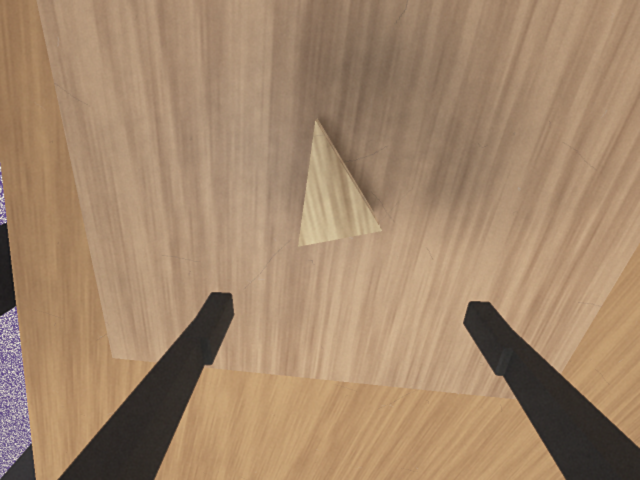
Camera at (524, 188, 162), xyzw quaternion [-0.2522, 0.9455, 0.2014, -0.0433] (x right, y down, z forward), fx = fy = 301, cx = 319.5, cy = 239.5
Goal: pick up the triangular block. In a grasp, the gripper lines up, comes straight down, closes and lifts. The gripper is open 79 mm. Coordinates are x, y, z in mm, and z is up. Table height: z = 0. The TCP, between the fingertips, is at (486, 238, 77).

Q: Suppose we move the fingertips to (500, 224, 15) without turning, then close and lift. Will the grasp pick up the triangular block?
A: Yes.
